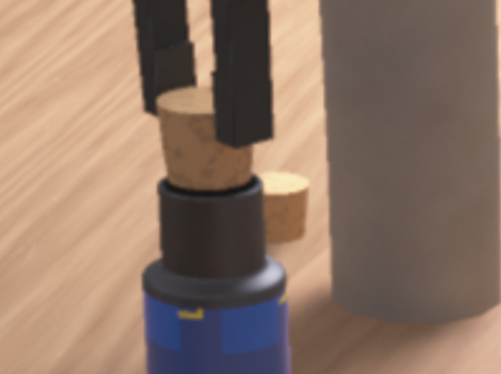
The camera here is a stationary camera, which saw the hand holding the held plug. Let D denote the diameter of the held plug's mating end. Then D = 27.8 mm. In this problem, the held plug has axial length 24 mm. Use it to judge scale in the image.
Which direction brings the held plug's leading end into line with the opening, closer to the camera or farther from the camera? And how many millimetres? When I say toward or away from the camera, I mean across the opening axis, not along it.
Can't tell exactly from this view: probably between 3.0 mm closer and 8.0 mm farther. A closer look or another angle would help.
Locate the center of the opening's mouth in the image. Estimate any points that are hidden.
[210, 182]
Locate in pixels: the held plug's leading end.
[209, 176]
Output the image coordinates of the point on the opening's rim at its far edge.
[209, 167]
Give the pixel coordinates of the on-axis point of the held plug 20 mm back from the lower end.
[206, 113]
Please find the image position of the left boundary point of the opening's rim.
[162, 183]
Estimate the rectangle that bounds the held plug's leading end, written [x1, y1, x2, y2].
[167, 163, 251, 189]
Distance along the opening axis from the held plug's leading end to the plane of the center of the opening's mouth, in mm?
1.8 mm
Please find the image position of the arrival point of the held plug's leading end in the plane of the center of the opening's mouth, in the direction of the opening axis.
[209, 182]
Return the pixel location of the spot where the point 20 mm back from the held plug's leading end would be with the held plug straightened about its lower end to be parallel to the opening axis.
[206, 113]
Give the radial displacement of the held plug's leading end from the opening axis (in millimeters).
0.4 mm
